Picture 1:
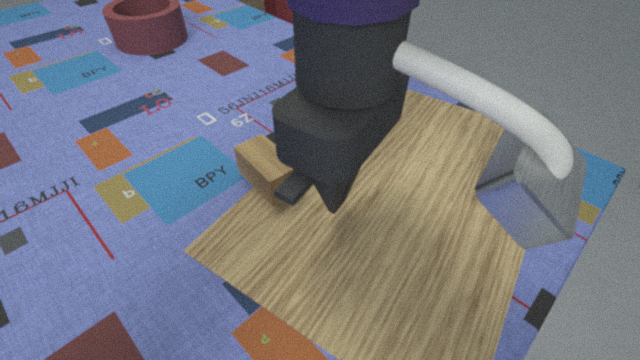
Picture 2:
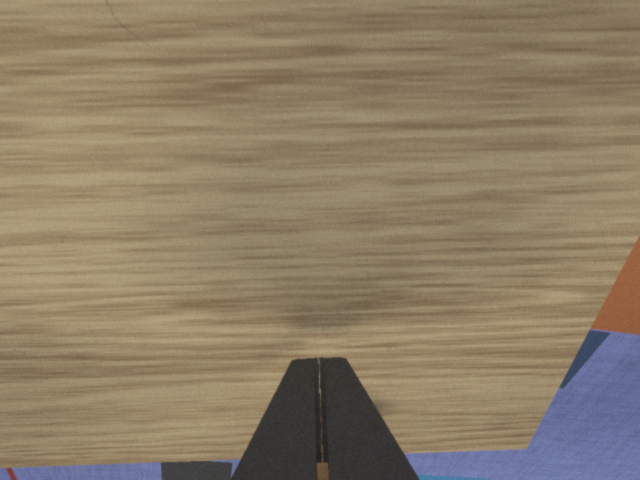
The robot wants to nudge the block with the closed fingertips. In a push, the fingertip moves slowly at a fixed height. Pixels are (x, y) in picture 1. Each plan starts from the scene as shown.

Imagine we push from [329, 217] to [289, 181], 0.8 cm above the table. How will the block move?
It slides, and turns counterclockwise by about 15° (seen from above).

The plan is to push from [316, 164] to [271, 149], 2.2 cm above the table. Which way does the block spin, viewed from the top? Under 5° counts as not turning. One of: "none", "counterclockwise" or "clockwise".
counterclockwise

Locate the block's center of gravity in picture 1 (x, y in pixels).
[267, 168]

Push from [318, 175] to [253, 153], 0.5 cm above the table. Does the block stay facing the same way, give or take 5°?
No

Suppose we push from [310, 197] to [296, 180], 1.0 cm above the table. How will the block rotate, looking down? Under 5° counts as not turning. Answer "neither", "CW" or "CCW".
CCW

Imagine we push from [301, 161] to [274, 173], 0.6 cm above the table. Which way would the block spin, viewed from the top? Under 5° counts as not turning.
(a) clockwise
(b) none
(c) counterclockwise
b
